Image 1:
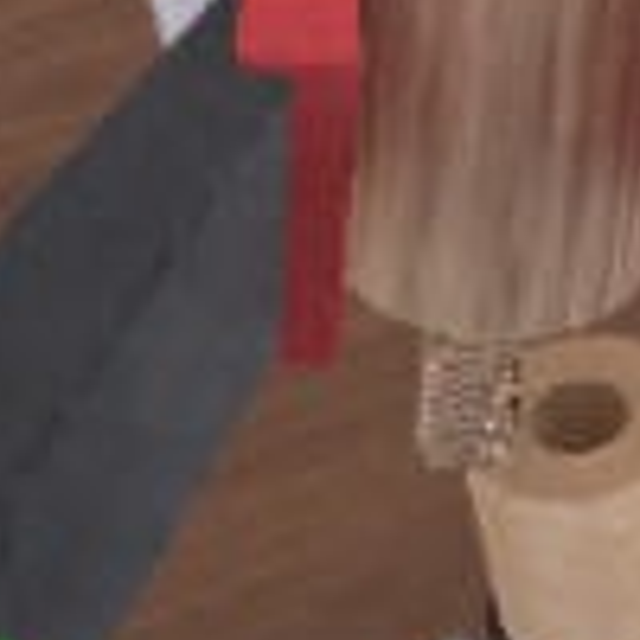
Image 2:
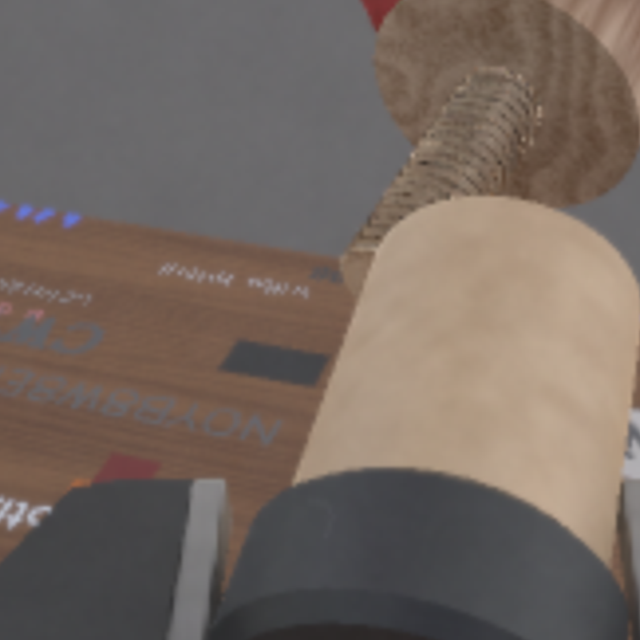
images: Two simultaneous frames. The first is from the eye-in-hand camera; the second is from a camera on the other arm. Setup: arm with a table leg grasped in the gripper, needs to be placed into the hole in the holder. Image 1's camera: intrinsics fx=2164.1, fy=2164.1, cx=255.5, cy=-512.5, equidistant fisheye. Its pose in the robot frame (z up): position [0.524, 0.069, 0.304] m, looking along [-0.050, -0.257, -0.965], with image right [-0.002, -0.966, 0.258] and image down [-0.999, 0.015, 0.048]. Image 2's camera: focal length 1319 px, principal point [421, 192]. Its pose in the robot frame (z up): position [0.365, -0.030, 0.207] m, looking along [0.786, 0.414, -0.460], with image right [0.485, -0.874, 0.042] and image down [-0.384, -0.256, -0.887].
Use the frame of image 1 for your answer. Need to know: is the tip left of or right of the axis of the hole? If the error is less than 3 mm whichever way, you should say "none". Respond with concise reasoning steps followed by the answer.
Tip at [463, 440], hole at [578, 416]
Gap along the axis ≈ 1.0 mm
Pushed straight in, it lands at [465, 448]
Its miss has a component of 117.3 px left
Scale that way ≈ 12.3 px/mm
Offset = 117.3 / 12.3 = 9.5 mm
Answer: left
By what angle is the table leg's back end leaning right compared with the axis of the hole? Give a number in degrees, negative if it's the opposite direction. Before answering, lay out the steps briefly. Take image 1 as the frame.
Tip at [463, 440]
30 mm back along its center line: [496, 159]
If it were straight, that would be at [398, 166]
The difference has a component of 97.3 px right
At about 13.68 px/mm, that's 97.3 / 13.68 = 7.1 mm
Its back end leans asin(7.1 / 30) = 14° that way, so its tip points left
Answer: 14
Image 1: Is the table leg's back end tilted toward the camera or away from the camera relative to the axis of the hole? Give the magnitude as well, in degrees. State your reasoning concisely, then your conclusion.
If it were straight, the table leg would be seen about 44° from end-on
It's seen about 44° from end-on
Its back end leans 44 - 44 = 0°
Answer: 0°
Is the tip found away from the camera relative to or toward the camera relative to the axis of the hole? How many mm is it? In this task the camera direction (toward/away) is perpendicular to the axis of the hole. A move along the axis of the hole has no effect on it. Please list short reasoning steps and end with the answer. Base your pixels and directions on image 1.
Image 1: tip at [463, 440], hole at [578, 416]
Image 2: tip at [383, 285], hole at [505, 296]
Let g be the gap along the axis, d the offset away from image 1's camera, and s the offset to the right in image 1
s ≈ -9.5 mm
In image 1 it looks -0.2 mm out along the axis: 0.69 g + 0.72 d + 0.03 s = -0.2
In image 2 it looks -1.4 mm out along the axis: 0.71 g - 0.64 d + 0.28 s = -1.4
Solving: g = 1.0 mm, d = -0.8 mm
Answer: 0.8 mm toward
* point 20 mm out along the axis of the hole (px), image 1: [545, 240]
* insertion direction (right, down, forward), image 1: [0.21, 0.91, 0.34]
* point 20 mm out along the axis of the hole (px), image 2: [545, 132]
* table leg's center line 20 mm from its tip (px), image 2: [488, 123]
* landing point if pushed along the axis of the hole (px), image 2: [380, 295]
